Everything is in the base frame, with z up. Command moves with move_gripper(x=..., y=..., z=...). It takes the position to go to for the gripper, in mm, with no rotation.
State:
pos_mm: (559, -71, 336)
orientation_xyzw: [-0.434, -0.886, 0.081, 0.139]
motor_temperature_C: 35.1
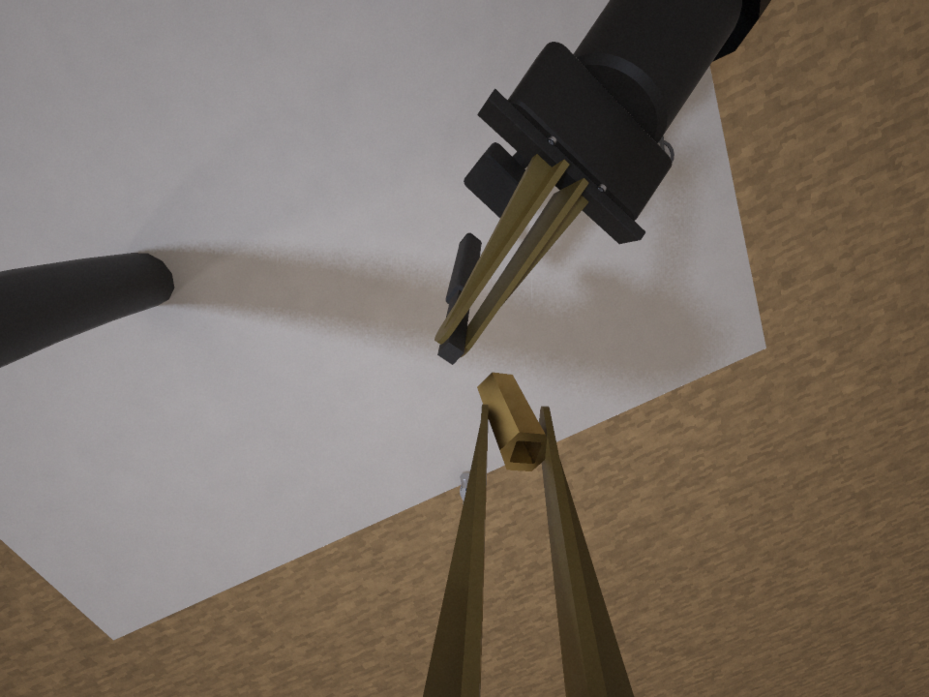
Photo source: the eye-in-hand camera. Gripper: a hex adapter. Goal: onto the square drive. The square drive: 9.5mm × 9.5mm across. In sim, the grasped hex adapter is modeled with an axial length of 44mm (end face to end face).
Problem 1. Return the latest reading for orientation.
[-0.434, -0.886, 0.081, 0.139]
